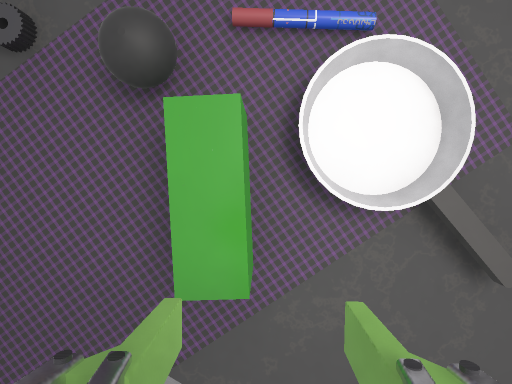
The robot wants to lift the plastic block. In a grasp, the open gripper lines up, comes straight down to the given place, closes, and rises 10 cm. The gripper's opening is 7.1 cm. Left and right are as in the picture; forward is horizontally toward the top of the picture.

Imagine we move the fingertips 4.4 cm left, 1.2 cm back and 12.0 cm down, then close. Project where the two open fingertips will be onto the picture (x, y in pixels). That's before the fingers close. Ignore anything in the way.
[171, 265] and [253, 267]

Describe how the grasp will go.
It swings in the fingers, since they grip too far from its center of mass.

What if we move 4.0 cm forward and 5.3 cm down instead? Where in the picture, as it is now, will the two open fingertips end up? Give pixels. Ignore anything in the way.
[205, 216] and [321, 217]

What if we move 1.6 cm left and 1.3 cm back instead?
[147, 350] and [308, 354]

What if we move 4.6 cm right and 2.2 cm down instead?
[283, 302] and [423, 305]

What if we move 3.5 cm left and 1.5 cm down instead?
[120, 307] and [264, 310]
